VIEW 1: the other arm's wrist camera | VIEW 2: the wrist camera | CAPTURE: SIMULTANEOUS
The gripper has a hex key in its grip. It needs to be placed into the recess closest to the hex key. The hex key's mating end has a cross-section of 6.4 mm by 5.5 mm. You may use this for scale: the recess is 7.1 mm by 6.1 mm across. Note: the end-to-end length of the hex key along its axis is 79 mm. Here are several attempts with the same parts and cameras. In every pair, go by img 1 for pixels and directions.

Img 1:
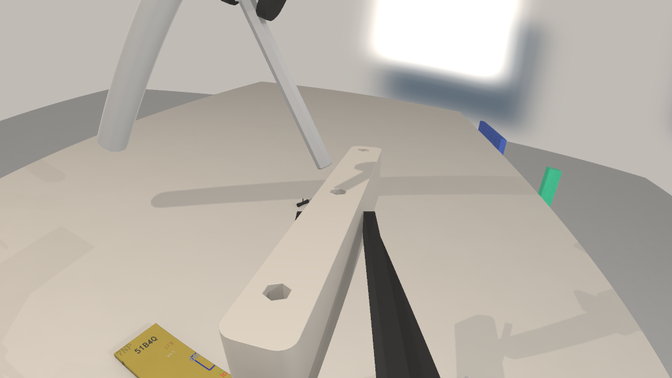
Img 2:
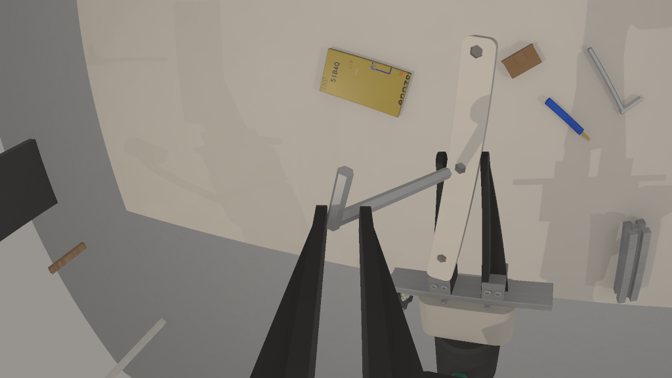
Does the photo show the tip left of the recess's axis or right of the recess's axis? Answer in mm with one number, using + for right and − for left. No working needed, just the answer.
-5
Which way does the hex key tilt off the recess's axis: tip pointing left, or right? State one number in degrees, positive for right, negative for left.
26
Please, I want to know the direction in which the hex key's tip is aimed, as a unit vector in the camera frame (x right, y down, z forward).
[0.41, 0.88, 0.25]

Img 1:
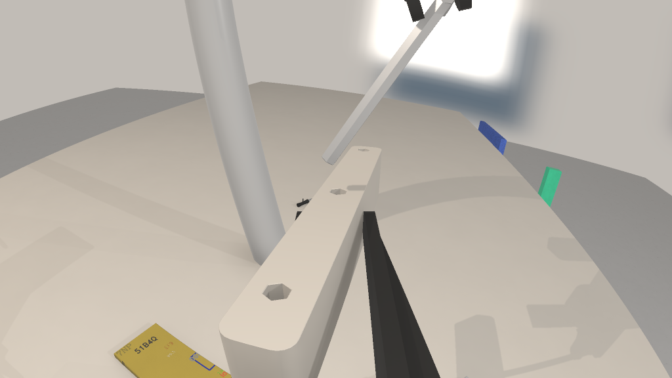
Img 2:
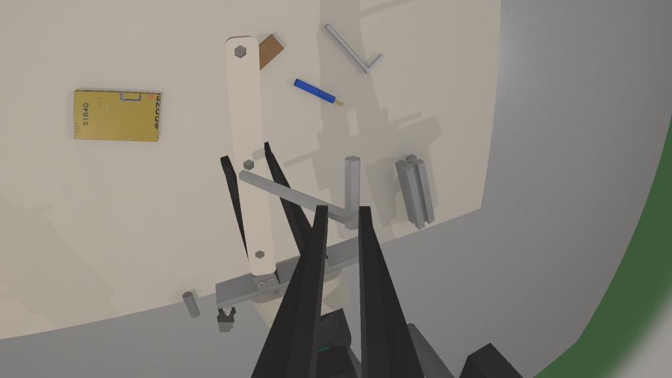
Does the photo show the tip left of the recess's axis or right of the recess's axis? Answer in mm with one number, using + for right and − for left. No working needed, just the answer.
-4
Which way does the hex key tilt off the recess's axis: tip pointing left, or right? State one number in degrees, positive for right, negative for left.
-32
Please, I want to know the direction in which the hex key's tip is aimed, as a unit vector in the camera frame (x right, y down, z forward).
[-0.55, 0.74, 0.39]

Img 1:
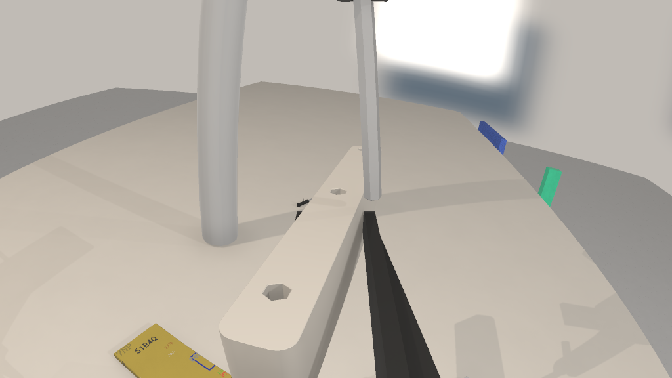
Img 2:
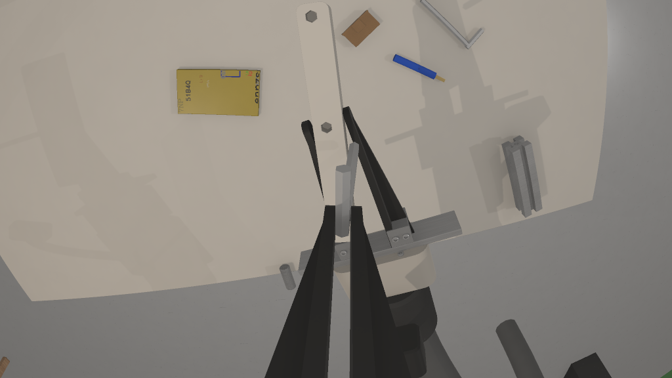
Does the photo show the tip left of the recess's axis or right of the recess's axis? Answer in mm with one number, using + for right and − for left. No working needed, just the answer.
13
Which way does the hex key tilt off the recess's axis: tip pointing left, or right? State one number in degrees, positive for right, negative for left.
5
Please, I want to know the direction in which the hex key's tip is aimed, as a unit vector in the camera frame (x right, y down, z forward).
[0.07, 0.91, 0.41]

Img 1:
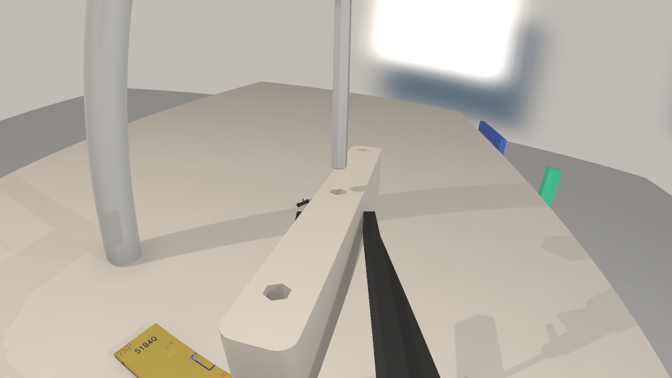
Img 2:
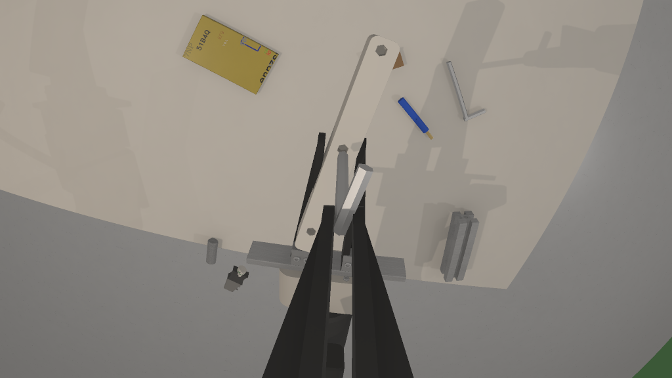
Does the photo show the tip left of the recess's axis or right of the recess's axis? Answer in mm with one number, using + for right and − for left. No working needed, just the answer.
0
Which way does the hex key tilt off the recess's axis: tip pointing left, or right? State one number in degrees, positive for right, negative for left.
0
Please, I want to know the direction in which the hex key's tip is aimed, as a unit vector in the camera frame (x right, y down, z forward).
[-0.02, 0.93, 0.37]

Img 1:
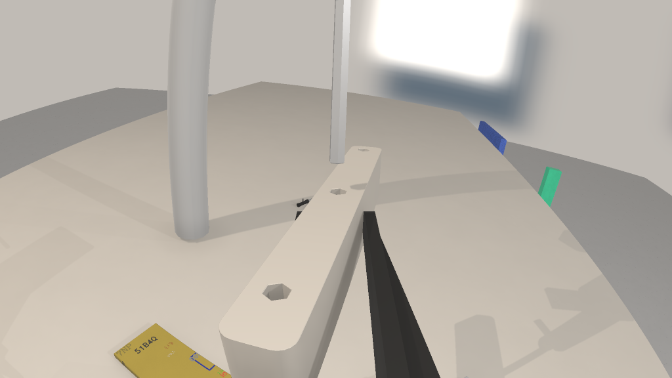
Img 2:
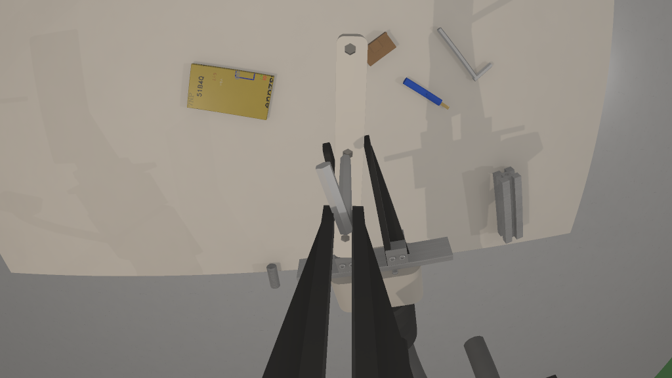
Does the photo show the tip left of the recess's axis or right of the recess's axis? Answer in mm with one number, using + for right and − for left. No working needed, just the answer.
-1
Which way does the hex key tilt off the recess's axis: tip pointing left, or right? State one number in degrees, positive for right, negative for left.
-1
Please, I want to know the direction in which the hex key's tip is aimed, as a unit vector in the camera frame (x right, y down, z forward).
[-0.04, 0.95, 0.32]
